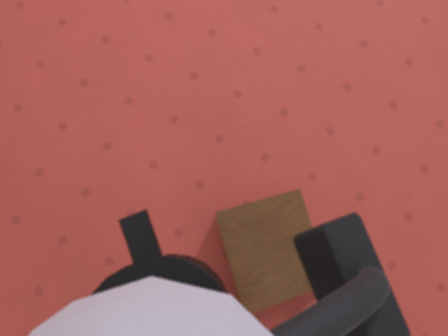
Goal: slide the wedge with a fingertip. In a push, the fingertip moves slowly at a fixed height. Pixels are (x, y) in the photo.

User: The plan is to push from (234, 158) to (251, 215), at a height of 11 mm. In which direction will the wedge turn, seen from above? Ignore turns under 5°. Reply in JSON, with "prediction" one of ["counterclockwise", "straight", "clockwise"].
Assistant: {"prediction": "straight"}
